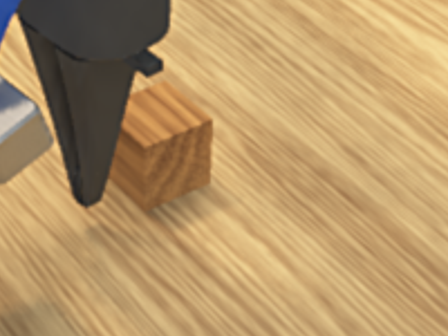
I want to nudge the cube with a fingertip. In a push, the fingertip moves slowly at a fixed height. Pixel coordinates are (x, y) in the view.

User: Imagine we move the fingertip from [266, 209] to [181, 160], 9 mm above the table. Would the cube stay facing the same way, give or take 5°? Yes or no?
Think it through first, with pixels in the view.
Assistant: In the view, it goes mostly left.
The center of mass is at [155, 145]. Projected to the push's height, it's at [155, 162].
The push's line passes above the center of mass.
Pushing left, above the center of mass, turns it counterclockwise.
Answer: No
